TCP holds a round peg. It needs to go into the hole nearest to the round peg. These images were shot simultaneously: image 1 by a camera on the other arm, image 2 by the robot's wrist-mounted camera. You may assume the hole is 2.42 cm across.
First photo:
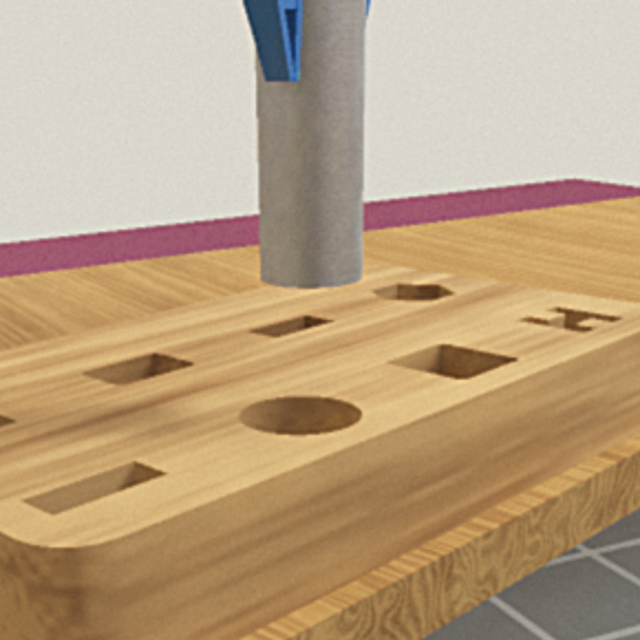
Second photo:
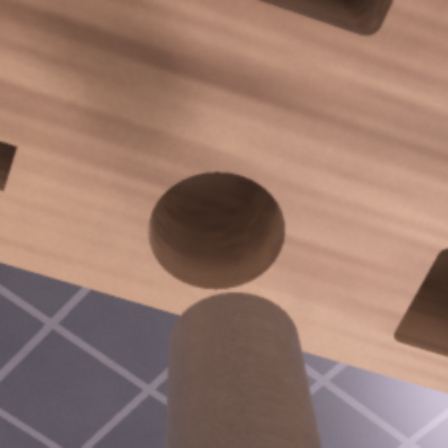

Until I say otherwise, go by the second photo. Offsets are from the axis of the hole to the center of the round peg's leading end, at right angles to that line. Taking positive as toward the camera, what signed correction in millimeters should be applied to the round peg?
+2.0 mm

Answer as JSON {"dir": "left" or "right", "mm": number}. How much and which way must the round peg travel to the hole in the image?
{"dir": "left", "mm": 1.3}

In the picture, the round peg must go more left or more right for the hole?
More left

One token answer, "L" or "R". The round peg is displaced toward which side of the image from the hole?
R
